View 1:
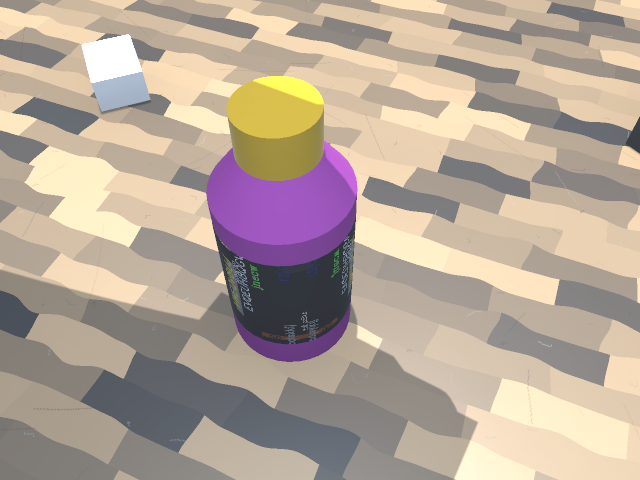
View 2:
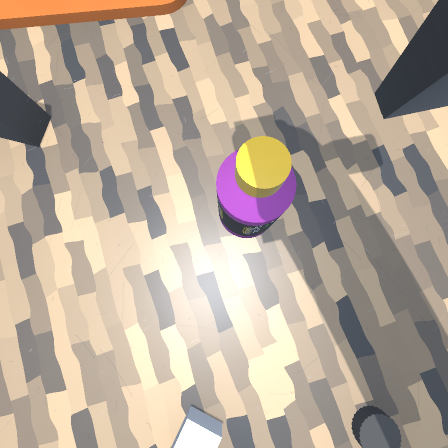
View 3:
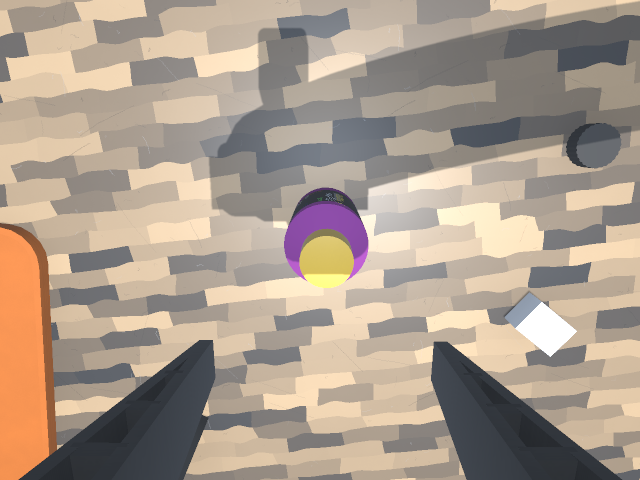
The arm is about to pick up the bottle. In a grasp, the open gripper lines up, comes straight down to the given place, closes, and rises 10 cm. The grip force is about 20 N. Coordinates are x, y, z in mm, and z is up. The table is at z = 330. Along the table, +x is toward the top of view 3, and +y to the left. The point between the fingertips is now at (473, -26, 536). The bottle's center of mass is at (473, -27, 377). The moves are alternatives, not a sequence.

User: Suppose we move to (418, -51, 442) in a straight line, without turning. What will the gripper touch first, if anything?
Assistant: Nothing

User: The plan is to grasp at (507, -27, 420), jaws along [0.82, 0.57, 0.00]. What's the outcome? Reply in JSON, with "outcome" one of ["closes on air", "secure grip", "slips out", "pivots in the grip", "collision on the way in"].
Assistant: {"outcome": "collision on the way in"}

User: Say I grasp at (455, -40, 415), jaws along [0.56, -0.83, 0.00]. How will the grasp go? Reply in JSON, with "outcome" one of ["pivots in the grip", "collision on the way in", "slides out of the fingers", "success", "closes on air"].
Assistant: {"outcome": "slides out of the fingers"}

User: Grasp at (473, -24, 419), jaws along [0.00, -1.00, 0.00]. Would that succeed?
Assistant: Yes

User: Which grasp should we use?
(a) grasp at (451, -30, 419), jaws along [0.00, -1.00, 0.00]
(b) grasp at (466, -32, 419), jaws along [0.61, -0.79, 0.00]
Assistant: (b)

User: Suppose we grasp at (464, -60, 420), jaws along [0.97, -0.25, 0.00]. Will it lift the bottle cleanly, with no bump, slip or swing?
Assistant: No

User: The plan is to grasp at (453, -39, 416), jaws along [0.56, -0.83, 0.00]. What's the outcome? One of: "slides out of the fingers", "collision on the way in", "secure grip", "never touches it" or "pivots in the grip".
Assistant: slides out of the fingers

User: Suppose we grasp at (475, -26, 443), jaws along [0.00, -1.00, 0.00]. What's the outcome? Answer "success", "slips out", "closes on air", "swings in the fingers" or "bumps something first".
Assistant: closes on air

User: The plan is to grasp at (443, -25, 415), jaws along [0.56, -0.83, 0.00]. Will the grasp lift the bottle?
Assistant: No

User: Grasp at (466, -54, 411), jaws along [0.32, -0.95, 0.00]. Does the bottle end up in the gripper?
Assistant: No.

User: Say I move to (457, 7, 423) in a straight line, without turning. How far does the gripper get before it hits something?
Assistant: About 100 mm

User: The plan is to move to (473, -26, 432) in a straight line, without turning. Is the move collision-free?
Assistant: Yes.
